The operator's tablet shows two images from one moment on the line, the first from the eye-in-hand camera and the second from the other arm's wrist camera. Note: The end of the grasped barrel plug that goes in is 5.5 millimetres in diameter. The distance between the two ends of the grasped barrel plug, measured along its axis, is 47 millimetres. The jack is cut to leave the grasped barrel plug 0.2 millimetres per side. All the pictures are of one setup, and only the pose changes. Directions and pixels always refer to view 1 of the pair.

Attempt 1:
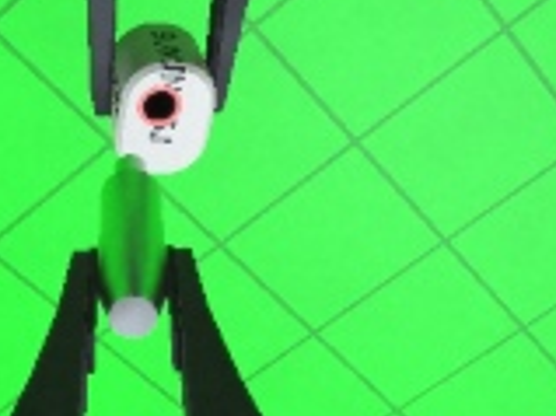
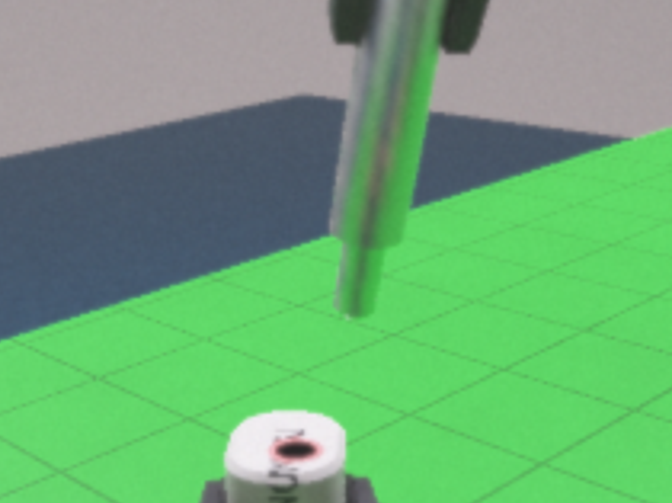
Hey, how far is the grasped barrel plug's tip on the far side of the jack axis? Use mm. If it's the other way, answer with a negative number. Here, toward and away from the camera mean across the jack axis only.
-2
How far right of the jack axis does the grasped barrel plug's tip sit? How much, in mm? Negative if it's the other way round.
-7
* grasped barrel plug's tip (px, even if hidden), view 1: [130, 168]
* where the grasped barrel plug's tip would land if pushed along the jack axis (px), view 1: [115, 107]
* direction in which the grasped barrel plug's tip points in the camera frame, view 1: [0.03, -0.48, 0.88]

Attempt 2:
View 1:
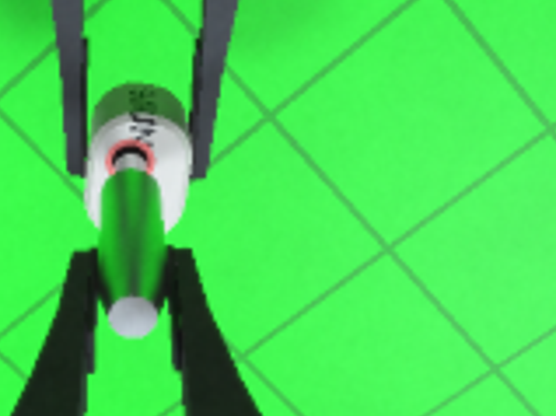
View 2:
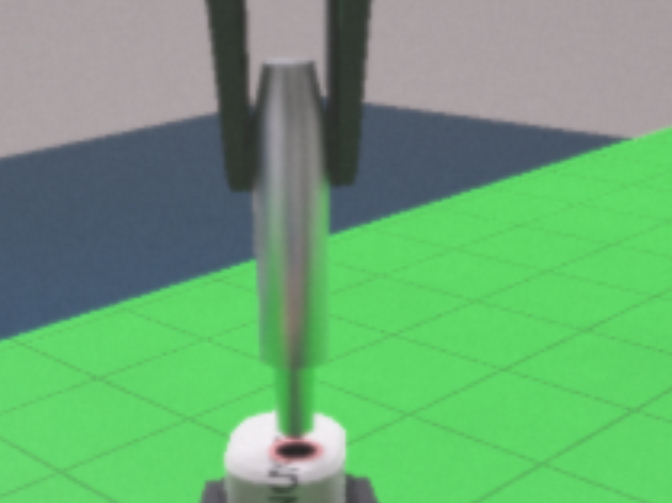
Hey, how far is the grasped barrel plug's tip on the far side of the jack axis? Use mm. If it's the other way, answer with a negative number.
0
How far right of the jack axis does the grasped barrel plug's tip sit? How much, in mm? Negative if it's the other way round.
0
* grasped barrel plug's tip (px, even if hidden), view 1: [130, 168]
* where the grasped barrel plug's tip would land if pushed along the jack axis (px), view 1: [130, 162]
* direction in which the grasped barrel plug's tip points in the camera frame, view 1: [0.03, -0.48, 0.88]
